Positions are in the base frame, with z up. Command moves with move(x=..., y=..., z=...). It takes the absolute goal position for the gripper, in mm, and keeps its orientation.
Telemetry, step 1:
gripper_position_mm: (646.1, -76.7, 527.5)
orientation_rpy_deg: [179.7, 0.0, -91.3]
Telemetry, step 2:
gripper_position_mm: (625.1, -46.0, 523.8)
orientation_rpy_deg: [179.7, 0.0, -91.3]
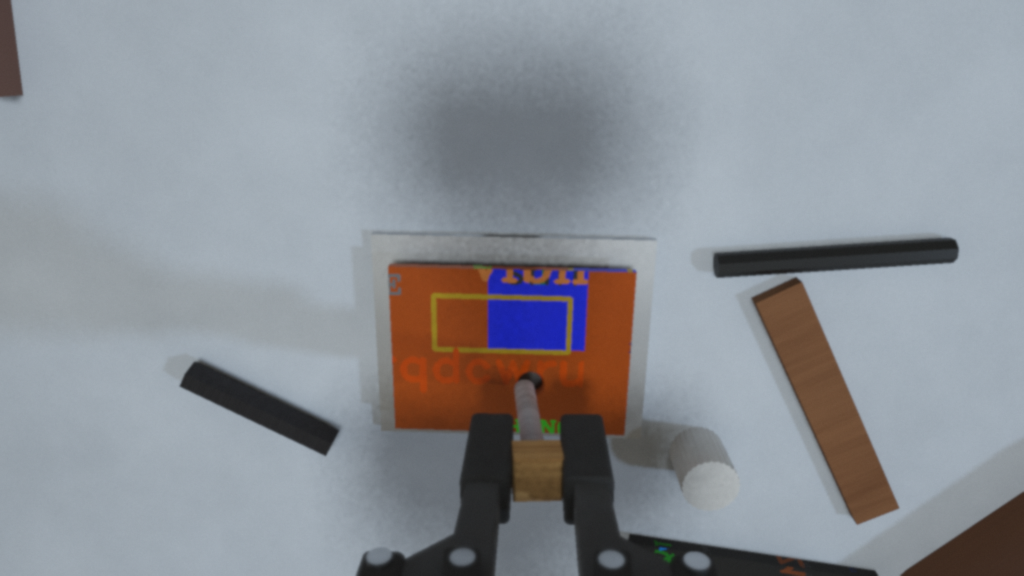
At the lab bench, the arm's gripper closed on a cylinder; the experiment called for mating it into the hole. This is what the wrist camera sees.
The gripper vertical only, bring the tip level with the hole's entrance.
move(x=625.1, y=-46.0, z=517.5)
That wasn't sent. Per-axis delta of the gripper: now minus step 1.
(-21.0, 30.7, -3.7)
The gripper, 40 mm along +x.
move(x=665.1, y=-46.0, z=523.8)
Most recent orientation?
[179.7, 0.0, -91.3]
